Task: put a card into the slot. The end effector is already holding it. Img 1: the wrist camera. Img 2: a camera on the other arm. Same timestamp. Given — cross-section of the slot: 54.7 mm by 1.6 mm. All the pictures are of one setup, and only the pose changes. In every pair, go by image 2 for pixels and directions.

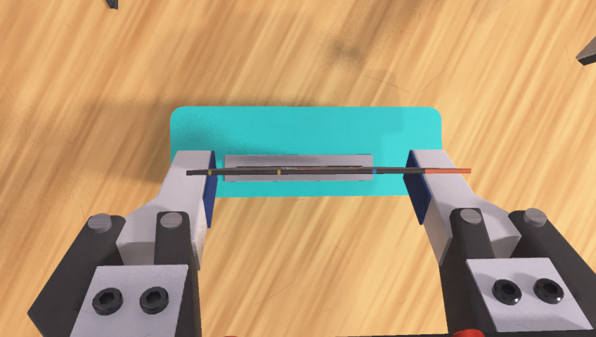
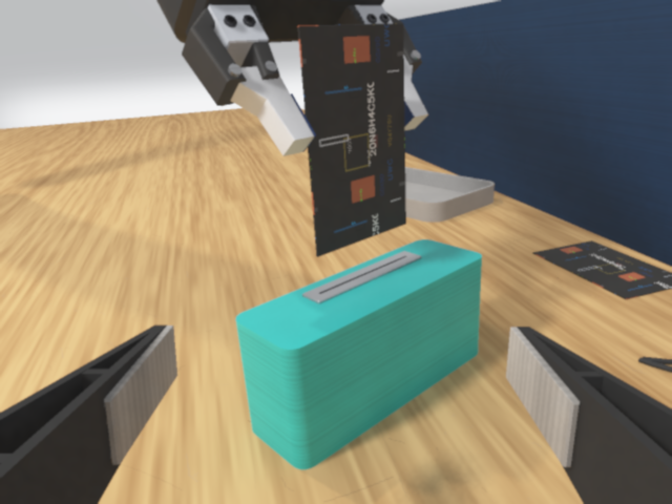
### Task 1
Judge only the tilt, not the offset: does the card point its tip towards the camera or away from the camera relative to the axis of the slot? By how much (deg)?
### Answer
0 deg
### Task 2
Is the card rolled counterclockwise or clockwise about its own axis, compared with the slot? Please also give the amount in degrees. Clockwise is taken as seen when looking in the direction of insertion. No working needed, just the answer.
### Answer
0 deg
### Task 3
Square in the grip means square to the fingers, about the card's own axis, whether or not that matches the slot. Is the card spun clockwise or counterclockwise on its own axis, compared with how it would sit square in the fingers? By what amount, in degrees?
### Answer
0 deg
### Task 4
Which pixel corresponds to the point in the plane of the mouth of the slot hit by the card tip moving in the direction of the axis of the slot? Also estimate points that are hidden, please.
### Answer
[365, 273]
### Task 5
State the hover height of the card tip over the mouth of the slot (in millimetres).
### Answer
16.2 mm

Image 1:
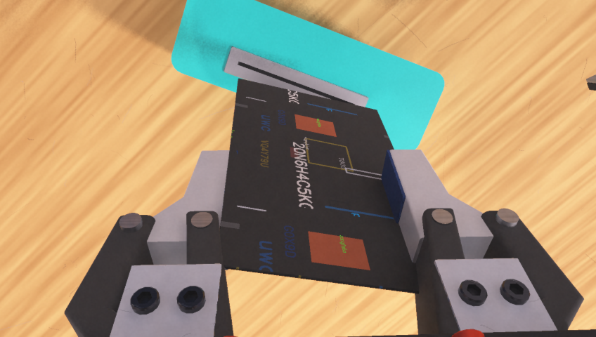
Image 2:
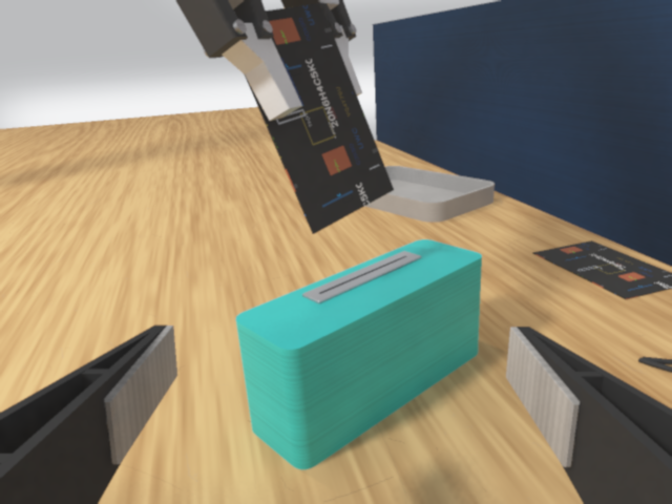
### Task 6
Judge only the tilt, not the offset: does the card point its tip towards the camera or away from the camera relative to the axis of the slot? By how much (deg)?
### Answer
towards, 10 deg
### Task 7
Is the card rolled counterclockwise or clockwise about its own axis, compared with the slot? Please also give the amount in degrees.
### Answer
counterclockwise, 6 deg
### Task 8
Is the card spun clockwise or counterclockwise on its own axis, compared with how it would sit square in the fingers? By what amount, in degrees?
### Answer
clockwise, 14 deg
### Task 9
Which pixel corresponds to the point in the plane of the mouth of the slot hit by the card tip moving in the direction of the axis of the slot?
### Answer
[359, 275]
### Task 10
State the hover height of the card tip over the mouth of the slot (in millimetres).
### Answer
29.9 mm

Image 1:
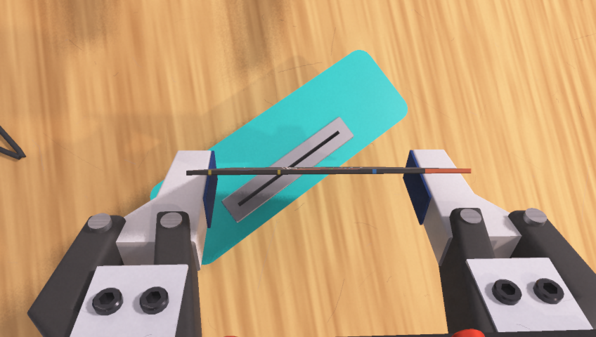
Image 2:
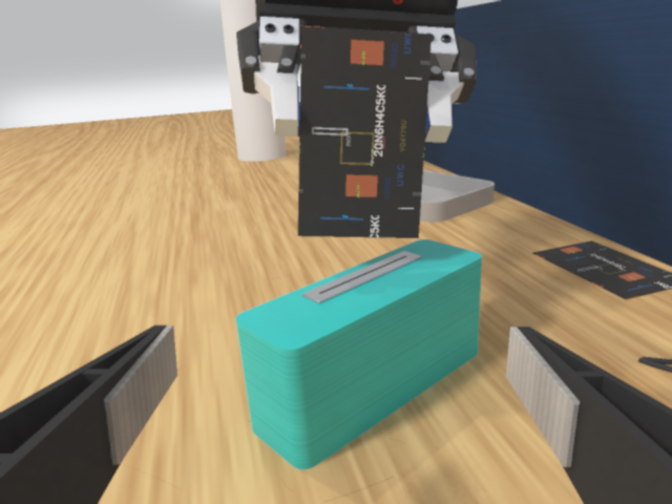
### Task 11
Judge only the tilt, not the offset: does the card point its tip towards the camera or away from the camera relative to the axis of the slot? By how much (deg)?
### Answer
towards, 11 deg
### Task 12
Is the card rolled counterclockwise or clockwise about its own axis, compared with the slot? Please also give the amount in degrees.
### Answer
clockwise, 36 deg
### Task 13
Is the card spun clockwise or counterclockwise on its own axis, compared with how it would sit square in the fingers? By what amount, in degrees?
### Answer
0 deg
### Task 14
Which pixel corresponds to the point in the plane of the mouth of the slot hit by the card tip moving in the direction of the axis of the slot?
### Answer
[360, 271]
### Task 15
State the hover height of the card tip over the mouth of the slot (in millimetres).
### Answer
16.3 mm

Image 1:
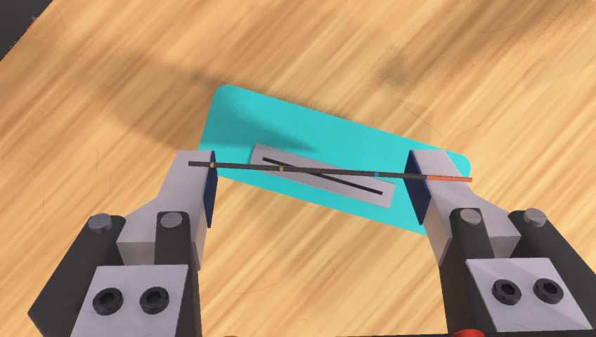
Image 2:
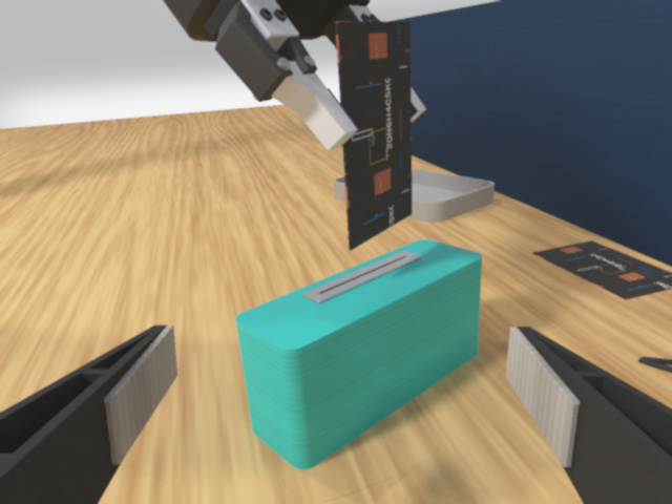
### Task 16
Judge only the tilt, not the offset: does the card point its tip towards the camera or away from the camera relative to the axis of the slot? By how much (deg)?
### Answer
0 deg
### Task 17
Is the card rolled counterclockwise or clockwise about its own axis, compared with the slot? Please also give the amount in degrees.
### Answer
counterclockwise, 13 deg
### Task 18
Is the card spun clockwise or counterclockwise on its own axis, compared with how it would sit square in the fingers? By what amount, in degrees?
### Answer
clockwise, 4 deg
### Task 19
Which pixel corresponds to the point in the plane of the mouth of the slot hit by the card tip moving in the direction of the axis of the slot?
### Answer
[384, 266]
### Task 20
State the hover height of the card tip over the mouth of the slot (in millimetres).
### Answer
17.0 mm

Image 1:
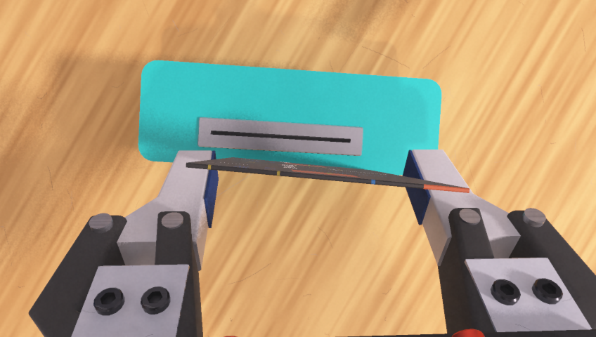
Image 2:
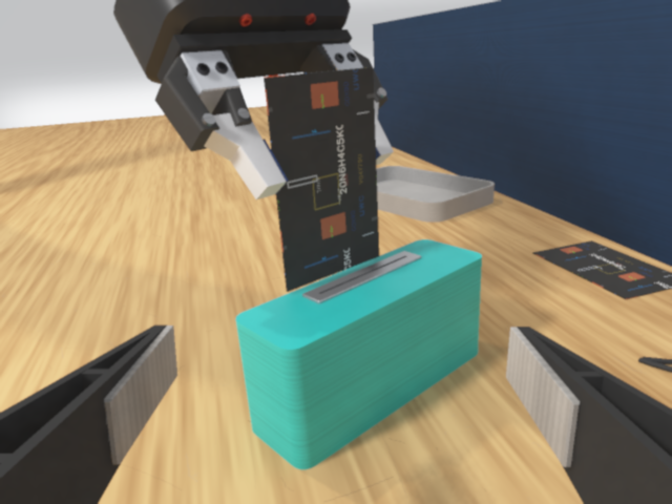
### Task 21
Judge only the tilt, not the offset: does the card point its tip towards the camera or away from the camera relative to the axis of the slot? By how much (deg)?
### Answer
0 deg
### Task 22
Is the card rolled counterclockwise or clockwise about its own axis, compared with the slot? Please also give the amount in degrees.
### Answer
clockwise, 2 deg
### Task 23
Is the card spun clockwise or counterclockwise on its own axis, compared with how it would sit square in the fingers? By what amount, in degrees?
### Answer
clockwise, 6 deg
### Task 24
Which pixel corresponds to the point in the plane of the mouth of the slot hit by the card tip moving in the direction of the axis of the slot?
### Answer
[335, 273]
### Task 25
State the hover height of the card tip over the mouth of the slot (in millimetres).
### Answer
0.2 mm
